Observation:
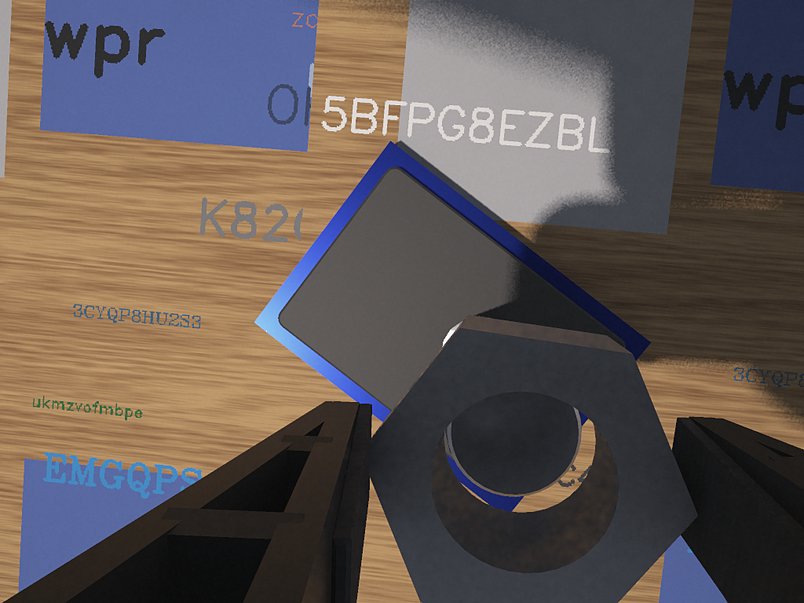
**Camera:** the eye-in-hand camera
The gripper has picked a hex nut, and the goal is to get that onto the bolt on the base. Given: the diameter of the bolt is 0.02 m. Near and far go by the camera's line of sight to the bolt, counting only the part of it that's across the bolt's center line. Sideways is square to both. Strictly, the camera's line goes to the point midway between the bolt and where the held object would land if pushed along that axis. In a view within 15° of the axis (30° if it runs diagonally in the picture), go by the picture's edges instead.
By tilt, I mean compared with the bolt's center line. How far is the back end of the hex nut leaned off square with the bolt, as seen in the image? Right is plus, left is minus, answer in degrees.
-5°
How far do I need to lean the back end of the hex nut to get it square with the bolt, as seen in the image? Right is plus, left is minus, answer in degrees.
5°
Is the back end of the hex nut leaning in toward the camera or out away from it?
toward
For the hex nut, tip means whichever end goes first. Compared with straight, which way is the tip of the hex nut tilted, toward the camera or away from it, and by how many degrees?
Away from the camera, 3°
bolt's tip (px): (514,432)
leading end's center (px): (518,439)
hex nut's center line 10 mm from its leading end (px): (520,462)
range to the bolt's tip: 9.2 cm
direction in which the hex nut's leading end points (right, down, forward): [0.16, -0.06, 0.99]
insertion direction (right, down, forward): [0.06, -0.07, 1.00]
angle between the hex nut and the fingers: 13°
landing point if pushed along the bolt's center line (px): (515,432)
